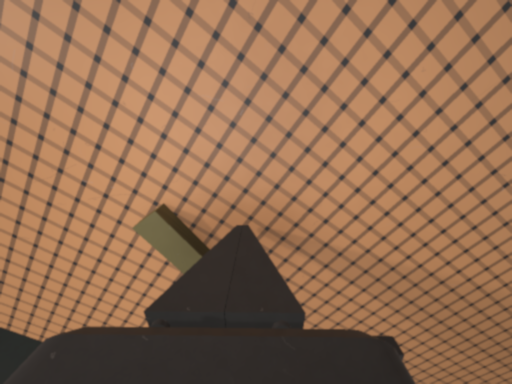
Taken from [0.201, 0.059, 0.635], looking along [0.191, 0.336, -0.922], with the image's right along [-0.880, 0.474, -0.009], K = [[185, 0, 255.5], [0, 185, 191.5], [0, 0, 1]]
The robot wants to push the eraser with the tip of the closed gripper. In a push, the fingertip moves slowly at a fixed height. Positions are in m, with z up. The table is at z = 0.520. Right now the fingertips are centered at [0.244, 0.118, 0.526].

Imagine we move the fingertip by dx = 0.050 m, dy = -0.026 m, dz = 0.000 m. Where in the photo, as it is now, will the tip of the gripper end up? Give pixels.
[162, 227]

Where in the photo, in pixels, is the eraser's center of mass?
[177, 242]

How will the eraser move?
It slides, and turns counterclockwise by about 30° (seen from above).

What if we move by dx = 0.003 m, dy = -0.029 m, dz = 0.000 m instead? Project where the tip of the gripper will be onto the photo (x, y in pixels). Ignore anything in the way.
[216, 195]
